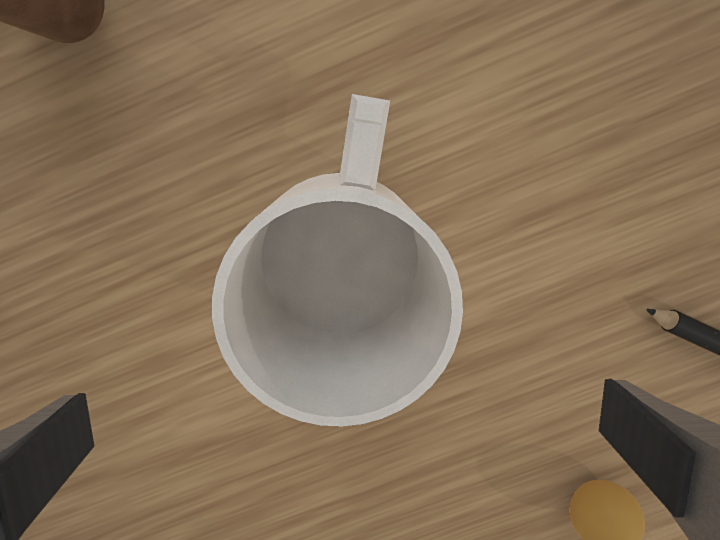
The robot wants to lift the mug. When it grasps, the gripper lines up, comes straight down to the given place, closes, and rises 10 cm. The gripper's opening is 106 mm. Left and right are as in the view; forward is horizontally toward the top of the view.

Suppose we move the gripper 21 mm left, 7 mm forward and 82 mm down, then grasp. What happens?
A finger hits the mug on the way in.

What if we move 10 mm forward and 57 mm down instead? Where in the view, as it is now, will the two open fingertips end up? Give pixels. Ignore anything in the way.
(177, 292) and (513, 285)

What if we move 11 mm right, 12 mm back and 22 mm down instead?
(185, 412) and (593, 400)

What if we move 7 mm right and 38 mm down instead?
(185, 344) and (558, 335)

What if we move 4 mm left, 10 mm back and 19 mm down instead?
(119, 412) and (541, 400)
